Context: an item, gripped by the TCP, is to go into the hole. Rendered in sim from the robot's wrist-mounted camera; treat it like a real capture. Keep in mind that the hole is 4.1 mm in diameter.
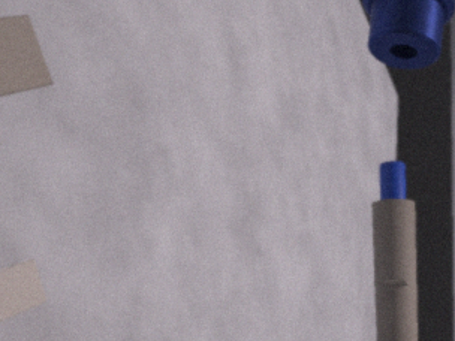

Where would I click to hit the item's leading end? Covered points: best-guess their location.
[392, 164]
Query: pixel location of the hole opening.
[403, 52]
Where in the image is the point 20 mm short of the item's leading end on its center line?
[396, 307]
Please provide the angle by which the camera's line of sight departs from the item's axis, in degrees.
74°
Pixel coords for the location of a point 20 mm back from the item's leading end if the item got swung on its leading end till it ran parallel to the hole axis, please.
[377, 305]
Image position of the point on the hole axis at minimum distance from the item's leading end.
[391, 170]
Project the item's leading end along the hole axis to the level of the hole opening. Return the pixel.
[404, 43]
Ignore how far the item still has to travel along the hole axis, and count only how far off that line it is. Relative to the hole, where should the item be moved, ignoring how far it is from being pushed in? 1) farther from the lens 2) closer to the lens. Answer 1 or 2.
1
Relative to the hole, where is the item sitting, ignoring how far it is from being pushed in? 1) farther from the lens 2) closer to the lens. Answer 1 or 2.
2
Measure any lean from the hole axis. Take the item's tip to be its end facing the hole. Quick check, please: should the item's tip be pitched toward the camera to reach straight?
No
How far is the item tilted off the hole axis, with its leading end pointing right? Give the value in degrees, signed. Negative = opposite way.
-7
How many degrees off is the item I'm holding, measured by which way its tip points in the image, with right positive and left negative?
-7°
